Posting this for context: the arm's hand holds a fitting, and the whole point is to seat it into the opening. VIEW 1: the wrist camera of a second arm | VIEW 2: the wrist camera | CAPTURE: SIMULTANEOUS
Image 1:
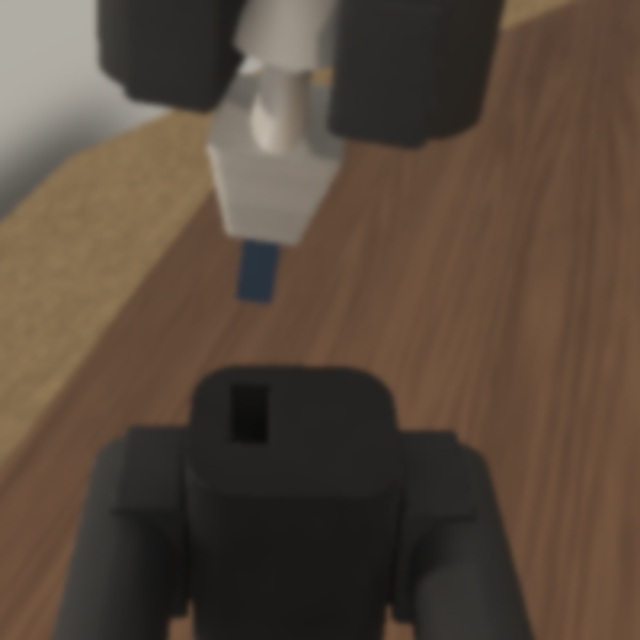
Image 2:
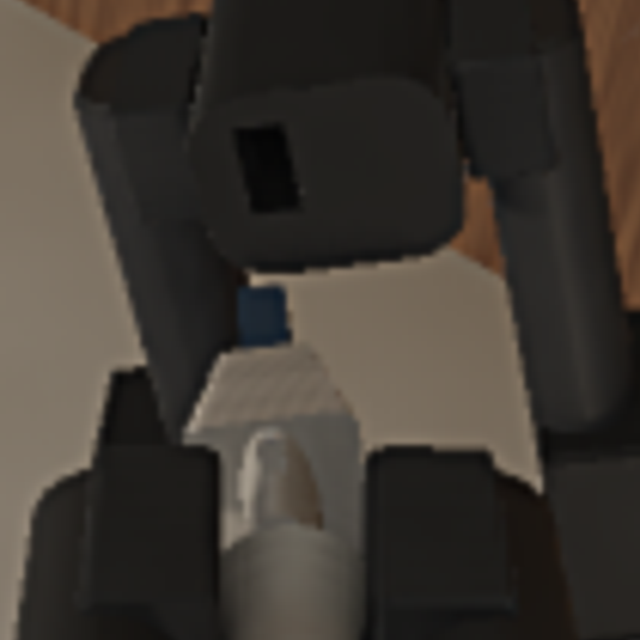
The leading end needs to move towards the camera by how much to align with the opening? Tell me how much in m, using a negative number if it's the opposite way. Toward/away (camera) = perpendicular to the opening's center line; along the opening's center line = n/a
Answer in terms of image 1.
-0.002

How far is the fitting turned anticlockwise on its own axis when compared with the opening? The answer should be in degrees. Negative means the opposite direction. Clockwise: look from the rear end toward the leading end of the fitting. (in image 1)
-4.3

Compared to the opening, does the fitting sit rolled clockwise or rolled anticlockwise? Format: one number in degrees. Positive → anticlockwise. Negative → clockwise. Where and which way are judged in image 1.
-4.3

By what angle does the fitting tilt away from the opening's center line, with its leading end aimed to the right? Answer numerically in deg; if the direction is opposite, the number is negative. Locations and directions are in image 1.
-6.3

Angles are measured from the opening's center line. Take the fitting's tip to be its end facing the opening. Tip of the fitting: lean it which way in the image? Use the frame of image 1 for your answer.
Right

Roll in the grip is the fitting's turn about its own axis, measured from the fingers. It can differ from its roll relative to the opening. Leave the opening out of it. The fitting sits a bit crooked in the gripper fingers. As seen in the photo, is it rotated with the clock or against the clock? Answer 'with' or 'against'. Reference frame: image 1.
against

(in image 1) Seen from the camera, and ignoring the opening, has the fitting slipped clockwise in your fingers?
No

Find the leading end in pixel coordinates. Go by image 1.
(257, 278)

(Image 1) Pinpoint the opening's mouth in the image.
(249, 412)

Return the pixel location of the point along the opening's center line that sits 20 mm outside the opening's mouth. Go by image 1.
(249, 297)

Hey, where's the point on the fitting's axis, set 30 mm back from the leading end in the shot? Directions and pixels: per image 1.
(288, 64)

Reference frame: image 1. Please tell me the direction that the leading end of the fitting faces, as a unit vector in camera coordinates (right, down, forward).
[-0.12, 0.87, 0.47]

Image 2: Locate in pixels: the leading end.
(267, 324)

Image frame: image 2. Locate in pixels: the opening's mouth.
(268, 170)

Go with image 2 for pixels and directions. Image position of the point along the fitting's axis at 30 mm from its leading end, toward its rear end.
(287, 566)

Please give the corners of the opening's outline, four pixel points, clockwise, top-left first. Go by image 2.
(232, 130), (283, 123), (303, 209), (253, 215)

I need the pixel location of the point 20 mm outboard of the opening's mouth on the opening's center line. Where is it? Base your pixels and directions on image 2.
(256, 285)

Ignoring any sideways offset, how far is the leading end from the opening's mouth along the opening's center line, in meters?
0.024 m

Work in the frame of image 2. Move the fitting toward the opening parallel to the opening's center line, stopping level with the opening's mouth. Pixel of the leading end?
(280, 180)

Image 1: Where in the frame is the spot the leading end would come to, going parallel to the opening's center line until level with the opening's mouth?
(256, 420)

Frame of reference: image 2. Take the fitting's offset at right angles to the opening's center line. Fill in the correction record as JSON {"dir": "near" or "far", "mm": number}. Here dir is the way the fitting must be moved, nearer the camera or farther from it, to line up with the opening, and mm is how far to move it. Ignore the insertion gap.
{"dir": "near", "mm": 1}
